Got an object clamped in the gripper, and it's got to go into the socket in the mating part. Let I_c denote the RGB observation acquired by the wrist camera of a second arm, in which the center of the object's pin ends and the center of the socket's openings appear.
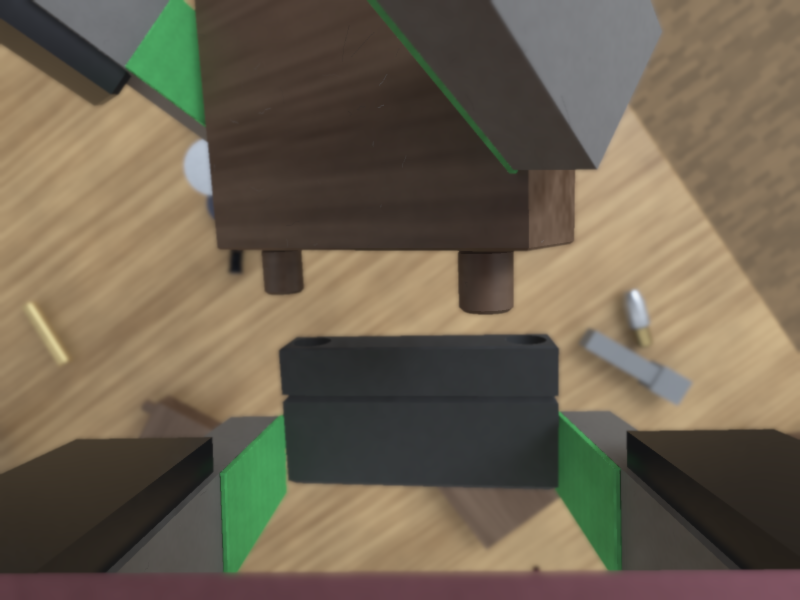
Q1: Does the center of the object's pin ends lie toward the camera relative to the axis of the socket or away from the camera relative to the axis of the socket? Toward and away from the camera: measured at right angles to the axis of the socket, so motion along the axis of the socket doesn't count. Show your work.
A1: Leading end at (368, 300), socket at (416, 340)
Gap along the axis ≈ 10.9 mm
Pushed straight in, it lands at (372, 365)
Its miss has a component of 23.0 px toward the camera
Scale that way ≈ 1.44 px/mm
Offset = 23.0 / 1.44 = 16.0 mm
Answer: Toward
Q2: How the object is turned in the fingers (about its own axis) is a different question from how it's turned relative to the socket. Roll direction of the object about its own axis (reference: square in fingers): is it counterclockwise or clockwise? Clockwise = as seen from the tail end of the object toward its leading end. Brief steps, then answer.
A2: Across its leading end, its midline runs from (272, 291) to (510, 312)
Square in the fingers, that would run from (298, 288) to (484, 320)
So it's rolled about 14° counterclockwise
Answer: Counterclockwise
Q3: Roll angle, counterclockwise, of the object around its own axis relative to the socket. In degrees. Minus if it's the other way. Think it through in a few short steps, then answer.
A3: Across its leading end, its midline runs from (272, 291) to (510, 312)
Matched to the socket, that would run from (223, 303) to (525, 297)
So it's rolled about 31° clockwise
Answer: -31
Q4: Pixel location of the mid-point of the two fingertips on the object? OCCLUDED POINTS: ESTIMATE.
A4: (375, 131)
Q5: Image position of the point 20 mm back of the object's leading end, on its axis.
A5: (362, 173)
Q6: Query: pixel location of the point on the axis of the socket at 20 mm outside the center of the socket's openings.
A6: (412, 238)
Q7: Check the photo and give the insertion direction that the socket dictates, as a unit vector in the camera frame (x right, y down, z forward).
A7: [0.04, 0.99, 0.14]
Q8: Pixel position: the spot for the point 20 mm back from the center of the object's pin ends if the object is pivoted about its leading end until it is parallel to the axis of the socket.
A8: (362, 173)
